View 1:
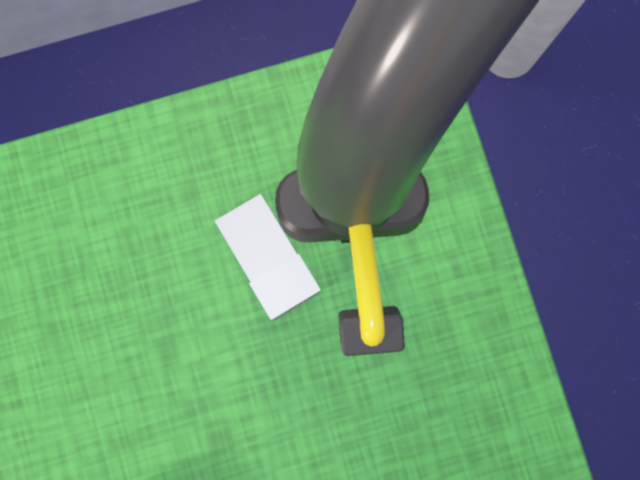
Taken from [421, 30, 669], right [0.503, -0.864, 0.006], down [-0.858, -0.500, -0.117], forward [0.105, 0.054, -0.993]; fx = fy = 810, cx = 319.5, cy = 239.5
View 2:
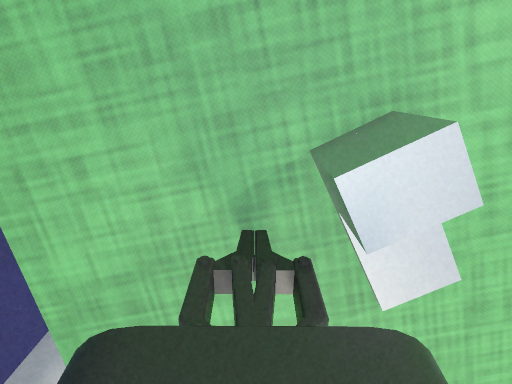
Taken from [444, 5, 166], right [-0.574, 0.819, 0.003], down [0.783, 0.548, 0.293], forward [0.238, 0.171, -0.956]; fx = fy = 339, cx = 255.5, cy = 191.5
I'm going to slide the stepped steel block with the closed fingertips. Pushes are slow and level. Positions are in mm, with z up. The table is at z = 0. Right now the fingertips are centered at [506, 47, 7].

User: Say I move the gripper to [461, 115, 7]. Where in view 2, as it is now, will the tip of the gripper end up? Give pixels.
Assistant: [411, 245]

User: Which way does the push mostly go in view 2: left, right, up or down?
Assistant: right

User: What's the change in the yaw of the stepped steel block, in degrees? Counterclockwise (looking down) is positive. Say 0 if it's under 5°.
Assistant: 38

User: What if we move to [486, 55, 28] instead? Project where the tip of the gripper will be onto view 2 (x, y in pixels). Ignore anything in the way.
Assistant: [294, 236]
